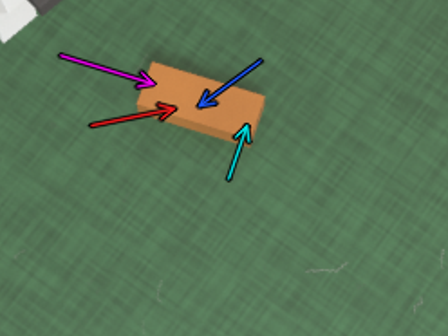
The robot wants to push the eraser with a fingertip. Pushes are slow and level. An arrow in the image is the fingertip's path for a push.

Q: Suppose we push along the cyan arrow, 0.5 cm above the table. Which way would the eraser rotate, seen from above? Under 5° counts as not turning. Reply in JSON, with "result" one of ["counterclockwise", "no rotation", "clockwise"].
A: {"result": "counterclockwise"}
